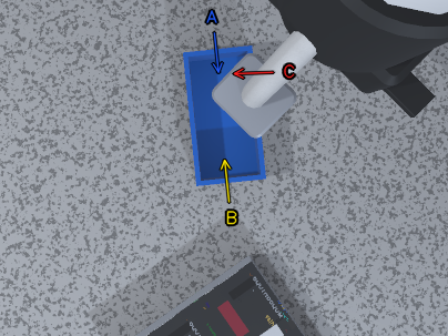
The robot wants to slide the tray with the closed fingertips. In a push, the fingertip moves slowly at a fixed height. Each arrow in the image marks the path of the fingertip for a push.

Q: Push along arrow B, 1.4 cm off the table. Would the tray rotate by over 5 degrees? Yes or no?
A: No
